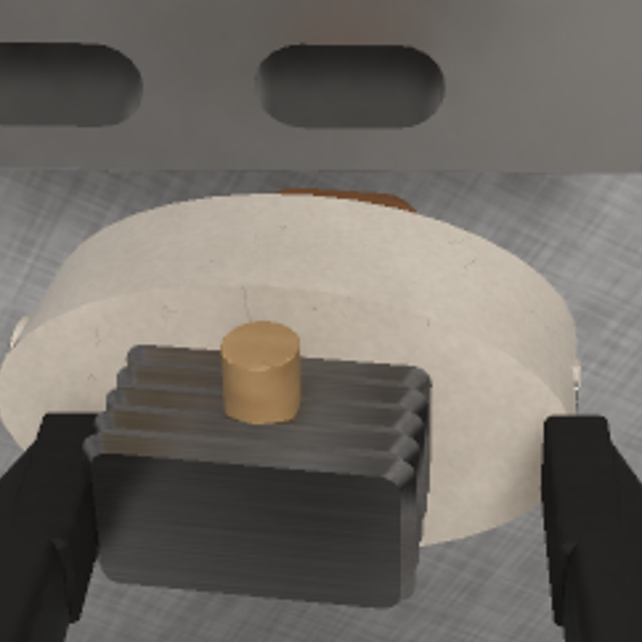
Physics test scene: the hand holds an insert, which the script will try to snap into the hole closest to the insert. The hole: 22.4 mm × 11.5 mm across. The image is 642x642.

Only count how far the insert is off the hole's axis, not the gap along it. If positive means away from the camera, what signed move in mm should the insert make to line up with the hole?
-8.4 mm

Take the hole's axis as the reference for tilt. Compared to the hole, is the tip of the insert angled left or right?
Right.

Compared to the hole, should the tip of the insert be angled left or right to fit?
Left.

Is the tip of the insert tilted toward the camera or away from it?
away
